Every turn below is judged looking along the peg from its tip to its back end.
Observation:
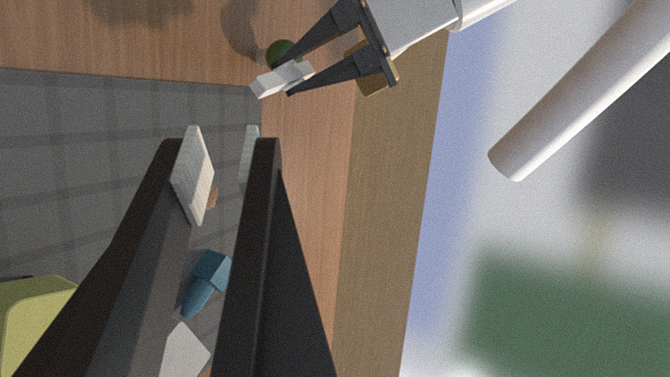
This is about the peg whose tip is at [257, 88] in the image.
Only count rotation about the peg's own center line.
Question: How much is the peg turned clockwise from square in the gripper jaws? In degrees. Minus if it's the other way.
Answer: -9.0
